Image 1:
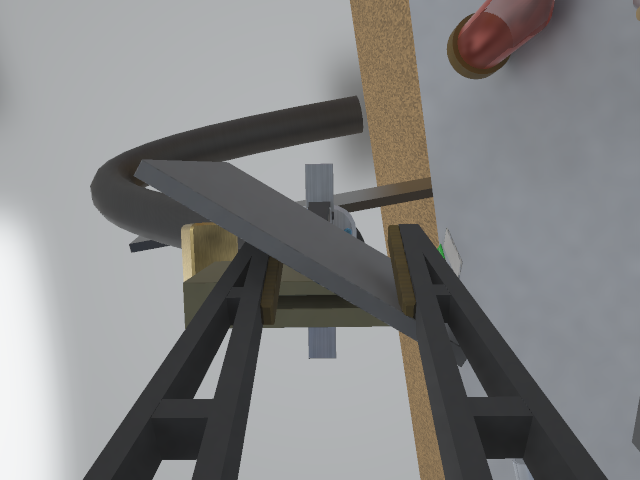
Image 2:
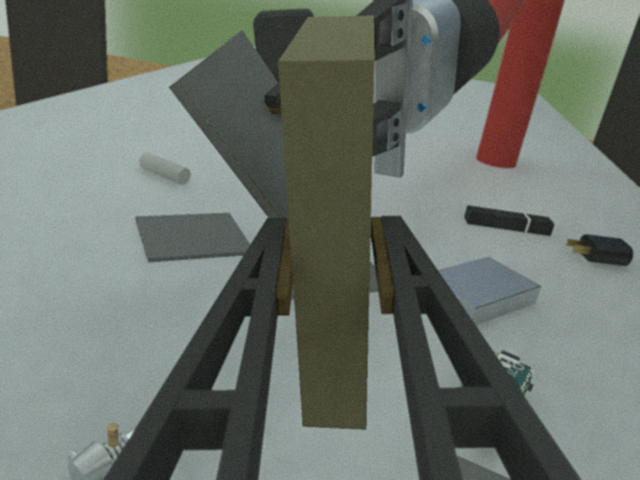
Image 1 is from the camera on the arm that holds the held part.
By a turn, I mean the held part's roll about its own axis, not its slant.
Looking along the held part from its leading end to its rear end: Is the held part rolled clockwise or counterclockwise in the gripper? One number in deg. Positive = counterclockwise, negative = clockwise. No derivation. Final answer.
32
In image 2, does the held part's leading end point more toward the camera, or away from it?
toward
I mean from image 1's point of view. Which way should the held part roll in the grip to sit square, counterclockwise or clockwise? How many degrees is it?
32 degrees counterclockwise
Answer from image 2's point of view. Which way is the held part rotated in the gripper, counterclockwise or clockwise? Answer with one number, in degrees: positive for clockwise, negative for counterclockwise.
-32
